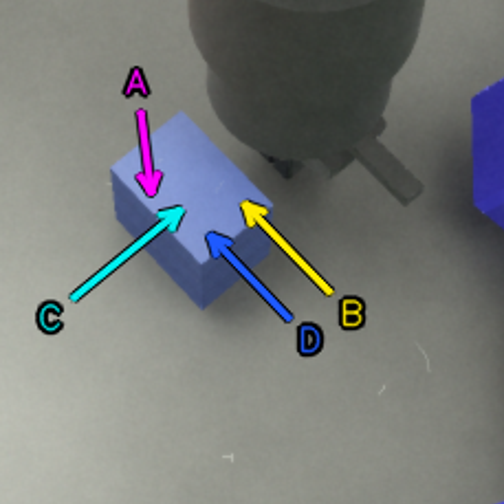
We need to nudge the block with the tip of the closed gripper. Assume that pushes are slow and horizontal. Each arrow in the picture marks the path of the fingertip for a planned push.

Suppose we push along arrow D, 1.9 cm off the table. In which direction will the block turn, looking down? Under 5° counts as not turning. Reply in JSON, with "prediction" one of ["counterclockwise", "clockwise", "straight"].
{"prediction": "straight"}
